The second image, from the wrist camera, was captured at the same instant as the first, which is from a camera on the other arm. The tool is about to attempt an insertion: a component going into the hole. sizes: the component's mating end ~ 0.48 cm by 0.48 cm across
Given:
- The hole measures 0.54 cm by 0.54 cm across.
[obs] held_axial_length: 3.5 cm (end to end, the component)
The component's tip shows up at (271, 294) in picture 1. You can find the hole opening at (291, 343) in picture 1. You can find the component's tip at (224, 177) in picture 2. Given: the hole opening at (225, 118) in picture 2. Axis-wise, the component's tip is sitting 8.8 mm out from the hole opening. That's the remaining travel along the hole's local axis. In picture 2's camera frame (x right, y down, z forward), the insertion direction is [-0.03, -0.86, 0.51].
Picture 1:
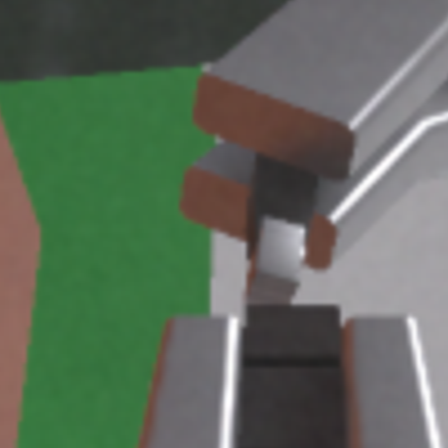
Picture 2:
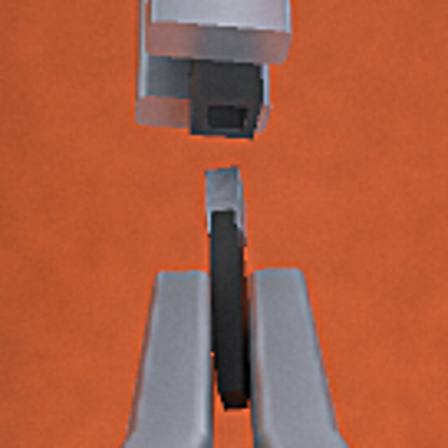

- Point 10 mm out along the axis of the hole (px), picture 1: (291, 287)
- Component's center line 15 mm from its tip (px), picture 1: (279, 217)
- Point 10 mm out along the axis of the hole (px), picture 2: (227, 176)
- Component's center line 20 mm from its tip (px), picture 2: (229, 300)
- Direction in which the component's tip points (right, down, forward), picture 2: [-0.04, -0.84, 0.55]
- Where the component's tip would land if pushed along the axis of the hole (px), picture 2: (223, 126)
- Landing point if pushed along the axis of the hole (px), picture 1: (270, 343)
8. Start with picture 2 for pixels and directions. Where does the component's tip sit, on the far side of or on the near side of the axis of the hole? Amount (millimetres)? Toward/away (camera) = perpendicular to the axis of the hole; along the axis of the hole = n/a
2.0 mm to the far side
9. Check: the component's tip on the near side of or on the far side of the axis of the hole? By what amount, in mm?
2.0 mm to the far side
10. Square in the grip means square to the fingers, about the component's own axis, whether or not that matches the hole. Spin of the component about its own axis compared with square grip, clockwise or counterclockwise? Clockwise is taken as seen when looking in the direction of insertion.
Counterclockwise
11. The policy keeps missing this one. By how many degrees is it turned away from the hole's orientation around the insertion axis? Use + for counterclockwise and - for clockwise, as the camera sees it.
18°
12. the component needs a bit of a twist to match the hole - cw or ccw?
cw
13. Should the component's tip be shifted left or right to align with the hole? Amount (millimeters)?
0.4 mm right
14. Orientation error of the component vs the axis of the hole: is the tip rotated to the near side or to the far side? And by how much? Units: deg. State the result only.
3° to the far side
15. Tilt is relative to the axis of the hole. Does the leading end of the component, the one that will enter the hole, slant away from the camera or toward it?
away
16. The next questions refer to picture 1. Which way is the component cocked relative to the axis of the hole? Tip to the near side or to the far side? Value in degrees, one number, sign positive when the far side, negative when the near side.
1
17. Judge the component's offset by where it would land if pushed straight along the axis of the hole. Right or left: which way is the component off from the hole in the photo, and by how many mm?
Left, 2.1 mm
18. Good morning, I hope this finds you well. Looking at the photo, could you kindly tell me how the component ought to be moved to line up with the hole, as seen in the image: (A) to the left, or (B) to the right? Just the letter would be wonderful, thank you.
B
